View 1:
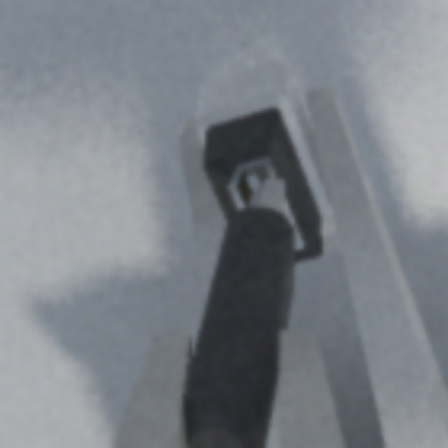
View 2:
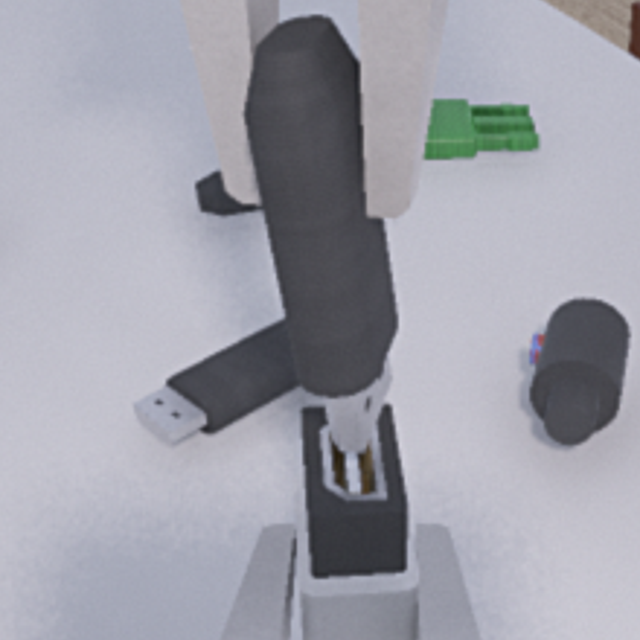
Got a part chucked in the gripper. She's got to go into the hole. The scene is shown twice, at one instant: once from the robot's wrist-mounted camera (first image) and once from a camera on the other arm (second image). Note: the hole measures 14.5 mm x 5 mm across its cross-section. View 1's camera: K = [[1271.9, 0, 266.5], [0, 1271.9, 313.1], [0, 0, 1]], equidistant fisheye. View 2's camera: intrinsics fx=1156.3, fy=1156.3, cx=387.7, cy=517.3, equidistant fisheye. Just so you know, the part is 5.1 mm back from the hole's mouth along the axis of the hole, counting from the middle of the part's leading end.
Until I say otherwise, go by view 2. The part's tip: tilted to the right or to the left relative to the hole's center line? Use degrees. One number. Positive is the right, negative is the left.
7

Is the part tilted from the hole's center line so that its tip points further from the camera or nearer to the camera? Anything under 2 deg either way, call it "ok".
ok

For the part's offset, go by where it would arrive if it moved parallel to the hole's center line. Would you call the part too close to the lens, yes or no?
No

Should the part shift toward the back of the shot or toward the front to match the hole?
Toward the front

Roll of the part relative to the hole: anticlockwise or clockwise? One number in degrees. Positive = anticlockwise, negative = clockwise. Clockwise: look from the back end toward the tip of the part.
-19

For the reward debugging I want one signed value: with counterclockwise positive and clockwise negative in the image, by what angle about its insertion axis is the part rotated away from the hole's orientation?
-19°

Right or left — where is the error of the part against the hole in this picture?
Right
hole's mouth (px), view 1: [264, 209]
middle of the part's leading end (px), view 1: [269, 218]
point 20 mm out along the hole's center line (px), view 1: [262, 290]
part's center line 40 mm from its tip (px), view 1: [226, 416]
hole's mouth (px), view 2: [351, 456]
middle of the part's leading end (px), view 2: [361, 415]
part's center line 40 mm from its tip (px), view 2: [307, 105]
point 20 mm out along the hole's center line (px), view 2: [349, 315]
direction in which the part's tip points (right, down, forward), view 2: [0.12, 0.73, 0.68]
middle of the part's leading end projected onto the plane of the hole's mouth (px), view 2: [361, 448]
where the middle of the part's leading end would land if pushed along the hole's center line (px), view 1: [269, 199]
